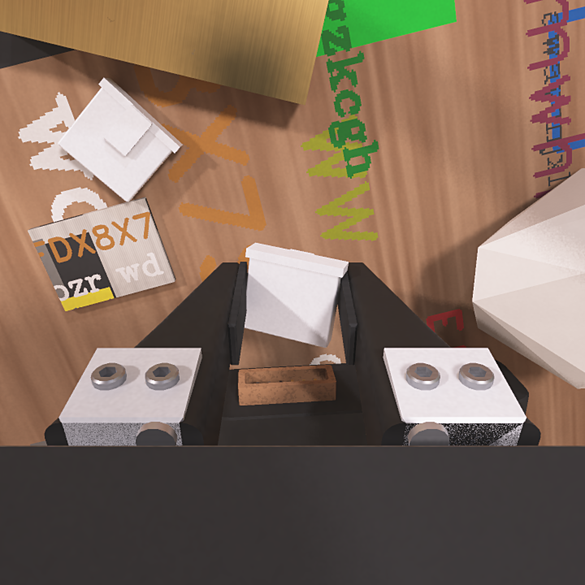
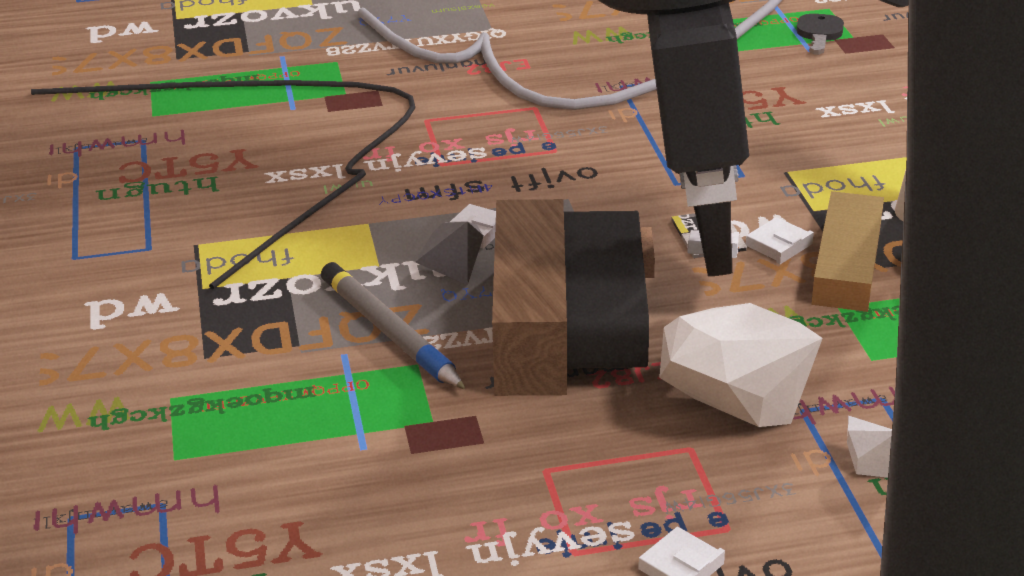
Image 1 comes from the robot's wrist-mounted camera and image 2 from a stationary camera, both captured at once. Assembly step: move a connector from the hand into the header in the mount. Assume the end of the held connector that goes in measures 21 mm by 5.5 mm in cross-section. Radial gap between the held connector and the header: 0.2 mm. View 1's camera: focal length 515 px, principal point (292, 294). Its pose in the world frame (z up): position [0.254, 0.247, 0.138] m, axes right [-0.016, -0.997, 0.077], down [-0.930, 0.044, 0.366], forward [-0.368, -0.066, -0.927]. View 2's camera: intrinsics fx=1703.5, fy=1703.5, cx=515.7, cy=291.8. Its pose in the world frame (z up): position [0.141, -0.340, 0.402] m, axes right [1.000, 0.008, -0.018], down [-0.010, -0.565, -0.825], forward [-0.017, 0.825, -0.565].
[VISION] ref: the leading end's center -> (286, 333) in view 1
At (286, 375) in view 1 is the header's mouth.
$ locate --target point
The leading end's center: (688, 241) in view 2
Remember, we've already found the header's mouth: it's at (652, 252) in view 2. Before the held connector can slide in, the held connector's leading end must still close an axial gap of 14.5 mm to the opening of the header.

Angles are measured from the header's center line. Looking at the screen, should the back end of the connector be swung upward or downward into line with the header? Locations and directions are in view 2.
upward

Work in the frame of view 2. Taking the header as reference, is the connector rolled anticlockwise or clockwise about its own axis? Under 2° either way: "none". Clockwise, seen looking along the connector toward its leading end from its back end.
clockwise

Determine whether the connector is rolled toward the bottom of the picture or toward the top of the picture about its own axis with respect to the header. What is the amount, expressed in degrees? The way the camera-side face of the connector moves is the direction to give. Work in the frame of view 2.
up, 21°

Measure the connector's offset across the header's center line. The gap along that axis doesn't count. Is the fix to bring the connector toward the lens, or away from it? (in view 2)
Away from the lens, 3 mm.

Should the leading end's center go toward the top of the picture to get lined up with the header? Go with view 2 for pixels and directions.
no

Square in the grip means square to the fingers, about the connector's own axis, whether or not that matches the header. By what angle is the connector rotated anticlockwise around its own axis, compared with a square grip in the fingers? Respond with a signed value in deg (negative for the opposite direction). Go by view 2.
-16

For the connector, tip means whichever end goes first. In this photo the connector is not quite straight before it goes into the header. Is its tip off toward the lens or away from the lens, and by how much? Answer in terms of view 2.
Away from the lens, 7°

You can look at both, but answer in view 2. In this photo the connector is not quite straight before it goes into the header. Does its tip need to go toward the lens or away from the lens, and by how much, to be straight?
Toward the lens, 7°

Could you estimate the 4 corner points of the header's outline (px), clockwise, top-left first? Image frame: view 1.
(245, 372), (325, 368), (329, 379), (244, 384)

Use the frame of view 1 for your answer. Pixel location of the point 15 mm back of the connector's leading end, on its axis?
(294, 274)

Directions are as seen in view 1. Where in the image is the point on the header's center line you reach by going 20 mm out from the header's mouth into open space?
(284, 304)

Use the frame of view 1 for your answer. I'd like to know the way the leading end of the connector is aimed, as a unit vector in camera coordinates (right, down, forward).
[-0.13, 0.93, 0.35]

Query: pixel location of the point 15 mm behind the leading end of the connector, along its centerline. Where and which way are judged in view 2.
(726, 244)

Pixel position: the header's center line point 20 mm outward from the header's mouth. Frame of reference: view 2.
(702, 251)

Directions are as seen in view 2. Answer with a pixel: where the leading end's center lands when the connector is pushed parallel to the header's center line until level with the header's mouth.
(653, 241)

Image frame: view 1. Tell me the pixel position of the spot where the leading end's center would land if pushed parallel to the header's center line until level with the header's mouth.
(287, 386)
